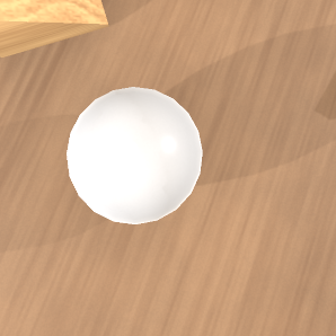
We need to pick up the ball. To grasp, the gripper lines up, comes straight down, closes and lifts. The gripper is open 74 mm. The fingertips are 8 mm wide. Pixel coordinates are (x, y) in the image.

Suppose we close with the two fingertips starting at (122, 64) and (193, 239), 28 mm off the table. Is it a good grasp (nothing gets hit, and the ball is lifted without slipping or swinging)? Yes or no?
Yes
